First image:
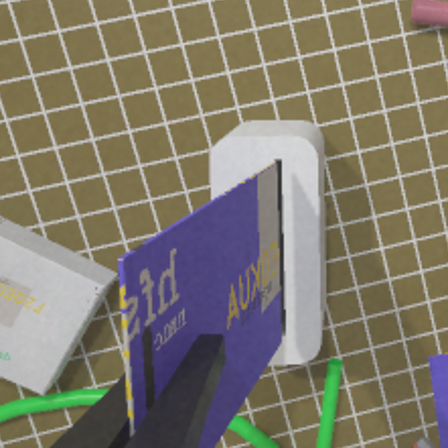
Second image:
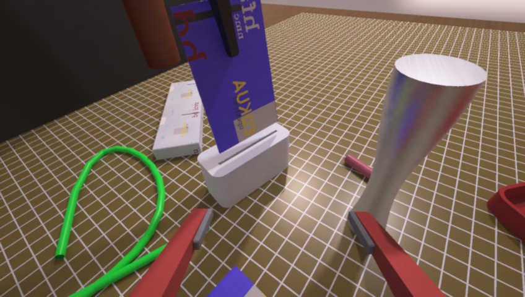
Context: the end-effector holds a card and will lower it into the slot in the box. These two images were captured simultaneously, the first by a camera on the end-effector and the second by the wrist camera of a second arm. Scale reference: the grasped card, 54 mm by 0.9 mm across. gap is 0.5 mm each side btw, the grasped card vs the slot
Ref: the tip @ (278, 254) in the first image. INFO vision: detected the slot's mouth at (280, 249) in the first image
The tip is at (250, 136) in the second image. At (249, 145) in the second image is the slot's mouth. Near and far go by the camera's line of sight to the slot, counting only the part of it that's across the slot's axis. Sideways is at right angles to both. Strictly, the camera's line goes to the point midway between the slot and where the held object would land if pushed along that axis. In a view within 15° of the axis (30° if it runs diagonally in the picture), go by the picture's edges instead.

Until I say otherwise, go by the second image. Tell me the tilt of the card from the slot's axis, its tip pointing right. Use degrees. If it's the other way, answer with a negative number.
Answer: 5
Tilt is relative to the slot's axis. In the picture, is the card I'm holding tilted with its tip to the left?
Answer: No
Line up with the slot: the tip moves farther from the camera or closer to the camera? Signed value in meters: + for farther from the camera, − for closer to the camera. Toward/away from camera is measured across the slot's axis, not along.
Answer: -0.001
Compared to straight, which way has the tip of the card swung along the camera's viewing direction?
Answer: Toward the camera
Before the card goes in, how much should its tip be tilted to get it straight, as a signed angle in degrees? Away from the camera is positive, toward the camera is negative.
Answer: +8°
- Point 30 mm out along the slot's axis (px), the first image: (267, 285)
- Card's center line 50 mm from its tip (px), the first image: (212, 325)
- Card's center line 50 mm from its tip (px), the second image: (234, 67)
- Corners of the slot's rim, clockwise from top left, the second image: (218, 163), (275, 130), (277, 131), (220, 164)
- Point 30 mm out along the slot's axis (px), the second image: (245, 112)
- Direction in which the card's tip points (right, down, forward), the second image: [0.17, 0.82, 0.55]
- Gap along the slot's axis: 0.009 m
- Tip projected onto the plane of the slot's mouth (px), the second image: (251, 145)
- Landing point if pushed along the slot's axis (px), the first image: (281, 244)
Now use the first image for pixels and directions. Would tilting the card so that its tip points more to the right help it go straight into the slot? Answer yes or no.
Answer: no
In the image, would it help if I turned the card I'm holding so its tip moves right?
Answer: No
